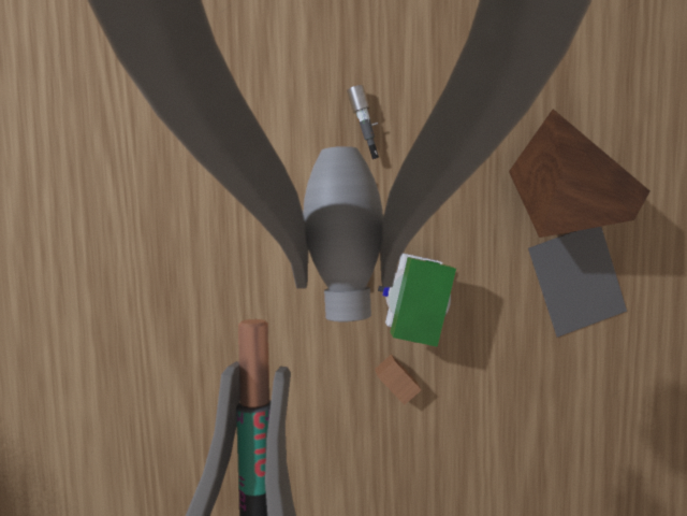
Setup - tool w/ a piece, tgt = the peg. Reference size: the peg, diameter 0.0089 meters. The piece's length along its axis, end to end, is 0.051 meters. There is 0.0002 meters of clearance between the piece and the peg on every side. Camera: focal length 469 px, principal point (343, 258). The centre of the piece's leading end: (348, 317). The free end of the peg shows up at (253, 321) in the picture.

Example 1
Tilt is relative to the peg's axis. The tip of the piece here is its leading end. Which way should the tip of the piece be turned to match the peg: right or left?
Left
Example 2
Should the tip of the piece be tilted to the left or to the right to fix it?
The tip should be tilted to the left.
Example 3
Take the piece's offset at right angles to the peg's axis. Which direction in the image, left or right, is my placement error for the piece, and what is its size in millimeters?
Right, 28.9 mm
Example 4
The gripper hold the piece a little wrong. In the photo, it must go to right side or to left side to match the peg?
Left side
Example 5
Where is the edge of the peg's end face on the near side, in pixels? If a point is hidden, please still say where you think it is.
(251, 323)
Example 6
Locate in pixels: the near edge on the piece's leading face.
(351, 321)
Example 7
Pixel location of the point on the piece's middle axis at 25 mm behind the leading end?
(344, 235)
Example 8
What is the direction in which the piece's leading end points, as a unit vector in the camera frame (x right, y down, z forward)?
[0.06, 1.00, 0.06]
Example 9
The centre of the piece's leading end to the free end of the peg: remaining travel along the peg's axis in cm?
0.04 cm
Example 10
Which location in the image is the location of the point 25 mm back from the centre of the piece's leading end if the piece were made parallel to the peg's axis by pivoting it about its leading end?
(347, 235)
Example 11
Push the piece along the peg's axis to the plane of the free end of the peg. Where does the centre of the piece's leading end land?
(348, 318)
